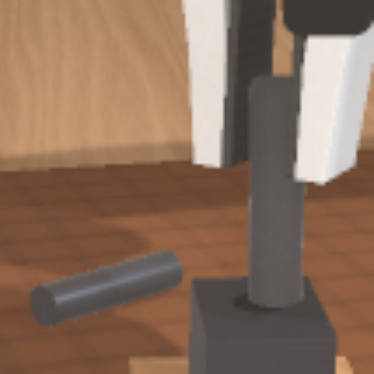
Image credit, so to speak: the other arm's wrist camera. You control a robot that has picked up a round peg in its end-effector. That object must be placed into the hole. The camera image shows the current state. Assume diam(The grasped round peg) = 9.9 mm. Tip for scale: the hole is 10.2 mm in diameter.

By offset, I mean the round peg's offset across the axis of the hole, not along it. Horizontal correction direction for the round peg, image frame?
left
